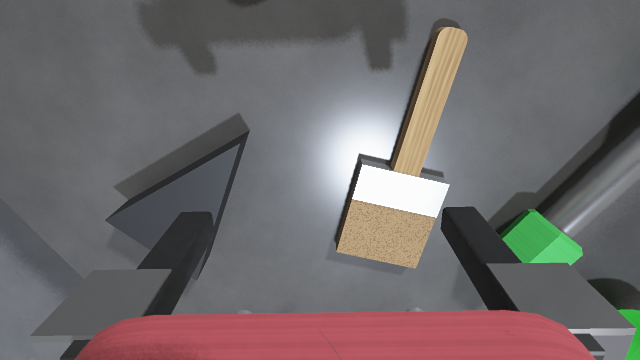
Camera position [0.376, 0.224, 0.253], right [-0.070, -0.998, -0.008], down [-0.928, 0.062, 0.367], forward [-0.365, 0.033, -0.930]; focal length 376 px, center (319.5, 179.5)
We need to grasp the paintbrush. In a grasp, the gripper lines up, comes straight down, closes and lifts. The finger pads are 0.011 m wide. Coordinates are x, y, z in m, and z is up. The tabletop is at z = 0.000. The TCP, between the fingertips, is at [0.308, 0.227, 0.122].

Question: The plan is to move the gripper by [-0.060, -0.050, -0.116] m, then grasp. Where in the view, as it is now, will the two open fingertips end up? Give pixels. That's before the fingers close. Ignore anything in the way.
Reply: [338, 215] and [459, 213]

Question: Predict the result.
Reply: It's held firmly, and lifts cleanly.

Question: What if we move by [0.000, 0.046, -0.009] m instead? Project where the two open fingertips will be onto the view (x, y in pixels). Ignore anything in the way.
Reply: [112, 218] and [322, 214]

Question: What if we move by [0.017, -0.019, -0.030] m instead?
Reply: [267, 153] and [465, 149]

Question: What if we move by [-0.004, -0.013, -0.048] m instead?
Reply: [266, 182] and [439, 179]

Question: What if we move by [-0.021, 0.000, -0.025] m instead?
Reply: [236, 237] and [423, 234]

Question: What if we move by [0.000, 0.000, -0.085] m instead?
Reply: [252, 155] and [399, 152]

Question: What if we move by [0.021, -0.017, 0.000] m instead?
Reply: [249, 170] and [489, 165]

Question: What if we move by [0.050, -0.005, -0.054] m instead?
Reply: [236, 74] and [422, 70]

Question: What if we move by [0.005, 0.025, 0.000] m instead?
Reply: [147, 214] and [374, 210]
